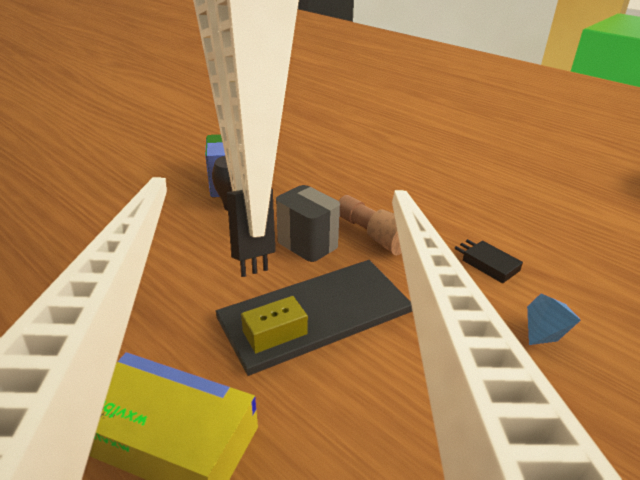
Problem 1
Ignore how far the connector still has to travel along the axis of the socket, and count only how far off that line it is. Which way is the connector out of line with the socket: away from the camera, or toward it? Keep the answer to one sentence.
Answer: It is out of line toward the camera.
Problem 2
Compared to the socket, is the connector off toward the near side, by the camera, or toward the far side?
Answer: Toward the near side, 3.0 mm.
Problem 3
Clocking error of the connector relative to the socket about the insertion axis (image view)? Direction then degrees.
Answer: CCW 12 deg
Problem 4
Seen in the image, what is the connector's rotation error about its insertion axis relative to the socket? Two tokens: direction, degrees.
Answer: anticlockwise 12
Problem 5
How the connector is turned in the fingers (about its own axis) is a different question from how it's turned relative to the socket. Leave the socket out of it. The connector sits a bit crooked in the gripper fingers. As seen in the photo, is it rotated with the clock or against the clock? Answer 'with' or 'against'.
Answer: against
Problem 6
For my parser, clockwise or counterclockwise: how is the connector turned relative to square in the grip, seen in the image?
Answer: counterclockwise
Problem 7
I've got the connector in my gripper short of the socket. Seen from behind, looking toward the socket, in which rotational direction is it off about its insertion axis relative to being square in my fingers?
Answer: Counter-clockwise
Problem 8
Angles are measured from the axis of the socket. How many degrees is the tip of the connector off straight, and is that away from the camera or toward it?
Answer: 20°, toward the camera
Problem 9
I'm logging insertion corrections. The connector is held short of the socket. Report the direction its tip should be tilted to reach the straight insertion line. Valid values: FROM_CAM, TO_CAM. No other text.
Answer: FROM_CAM
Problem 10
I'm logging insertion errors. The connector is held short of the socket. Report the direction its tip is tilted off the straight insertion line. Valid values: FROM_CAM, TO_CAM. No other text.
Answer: TO_CAM
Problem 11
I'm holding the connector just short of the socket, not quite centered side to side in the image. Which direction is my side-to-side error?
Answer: Leftward.
